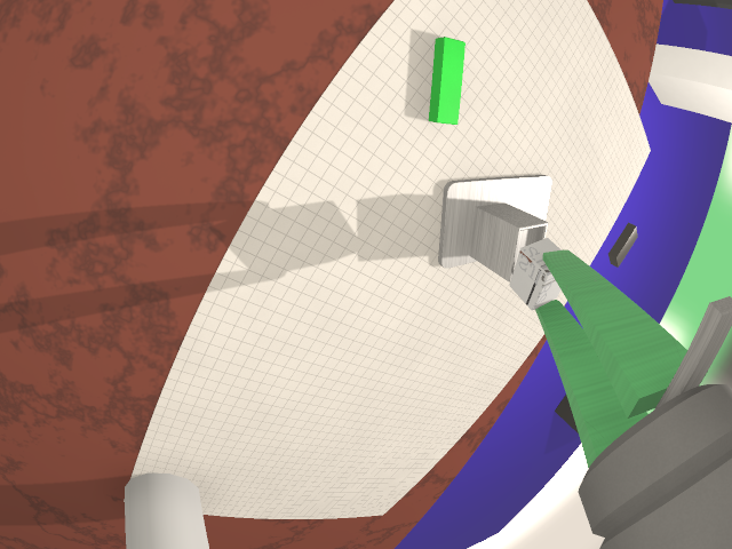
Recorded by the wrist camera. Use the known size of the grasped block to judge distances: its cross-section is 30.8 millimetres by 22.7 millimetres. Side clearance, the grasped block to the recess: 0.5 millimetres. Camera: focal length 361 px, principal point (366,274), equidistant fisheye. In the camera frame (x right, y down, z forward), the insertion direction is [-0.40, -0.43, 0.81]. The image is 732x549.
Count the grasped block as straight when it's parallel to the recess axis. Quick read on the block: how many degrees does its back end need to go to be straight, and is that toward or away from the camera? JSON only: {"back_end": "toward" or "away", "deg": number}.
{"back_end": "toward", "deg": 7}
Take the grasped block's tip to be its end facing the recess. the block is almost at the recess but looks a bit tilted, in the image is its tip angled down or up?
its tip is angled up.
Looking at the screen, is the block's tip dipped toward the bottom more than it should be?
No
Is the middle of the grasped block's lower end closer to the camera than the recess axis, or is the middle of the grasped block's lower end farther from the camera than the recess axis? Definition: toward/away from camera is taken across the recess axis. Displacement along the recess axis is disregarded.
closer
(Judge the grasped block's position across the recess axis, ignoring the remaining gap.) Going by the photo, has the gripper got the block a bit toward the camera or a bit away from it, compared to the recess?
A bit toward the camera, 10 mm.
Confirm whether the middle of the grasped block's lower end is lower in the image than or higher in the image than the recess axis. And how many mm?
lower, 6 mm
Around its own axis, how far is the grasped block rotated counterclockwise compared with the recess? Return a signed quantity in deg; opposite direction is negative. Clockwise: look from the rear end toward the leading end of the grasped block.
9
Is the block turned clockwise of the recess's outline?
No.
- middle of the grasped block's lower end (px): (527,261)
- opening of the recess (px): (529,252)
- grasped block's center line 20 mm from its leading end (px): (548,282)
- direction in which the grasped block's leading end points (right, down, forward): [-0.39, -0.64, 0.66]
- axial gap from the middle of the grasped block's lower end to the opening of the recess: 9 mm
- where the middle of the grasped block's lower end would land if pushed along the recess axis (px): (517,255)
